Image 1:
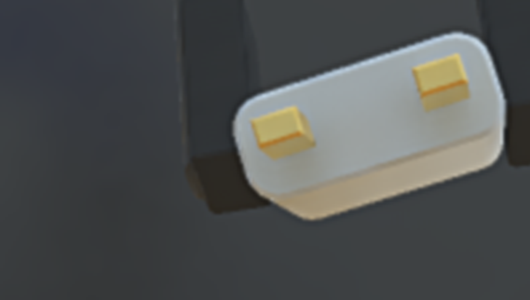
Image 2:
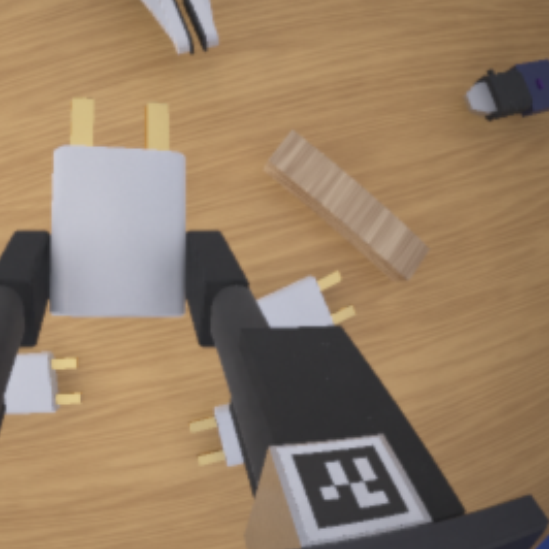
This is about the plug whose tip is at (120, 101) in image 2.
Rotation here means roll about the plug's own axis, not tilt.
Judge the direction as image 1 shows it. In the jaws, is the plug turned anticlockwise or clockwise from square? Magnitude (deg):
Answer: 8° anticlockwise
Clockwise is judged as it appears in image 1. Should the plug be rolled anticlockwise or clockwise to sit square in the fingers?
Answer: clockwise
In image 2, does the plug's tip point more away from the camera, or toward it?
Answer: away
